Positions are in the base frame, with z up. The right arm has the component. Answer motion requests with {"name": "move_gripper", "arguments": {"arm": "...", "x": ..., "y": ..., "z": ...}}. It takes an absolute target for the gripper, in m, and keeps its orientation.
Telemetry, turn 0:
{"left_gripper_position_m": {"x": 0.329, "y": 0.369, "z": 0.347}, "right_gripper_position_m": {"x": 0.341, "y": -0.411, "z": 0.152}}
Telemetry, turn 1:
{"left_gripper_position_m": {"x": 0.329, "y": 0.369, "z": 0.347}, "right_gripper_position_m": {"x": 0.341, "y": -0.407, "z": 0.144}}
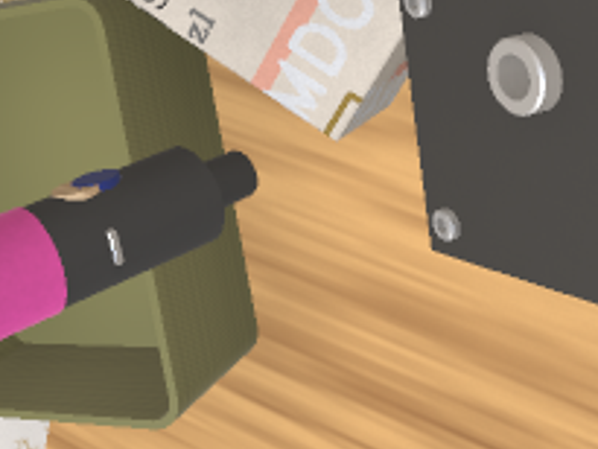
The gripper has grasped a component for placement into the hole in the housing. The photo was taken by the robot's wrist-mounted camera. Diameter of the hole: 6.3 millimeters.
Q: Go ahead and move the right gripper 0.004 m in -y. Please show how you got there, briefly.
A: Now at {"x": 0.341, "y": -0.407, "z": 0.144}
Move by {"x": 0.000, "y": -0.004, "z": 0.000}
x: 0.341 + 0.000 = 0.341
y: -0.407 - 0.004 = -0.411
z: 0.144 + 0.000 = 0.144
Final answer: {"name": "move_gripper", "arguments": {"arm": "right", "x": 0.341, "y": -0.411, "z": 0.144}}
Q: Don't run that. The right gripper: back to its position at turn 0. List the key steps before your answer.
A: Now at {"x": 0.341, "y": -0.407, "z": 0.144}
Move by {"x": 0.000, "y": -0.004, "z": 0.008}
x: 0.341 + 0.000 = 0.341
y: -0.407 - 0.004 = -0.411
z: 0.144 + 0.008 = 0.152
Final answer: {"name": "move_gripper", "arguments": {"arm": "right", "x": 0.341, "y": -0.411, "z": 0.152}}
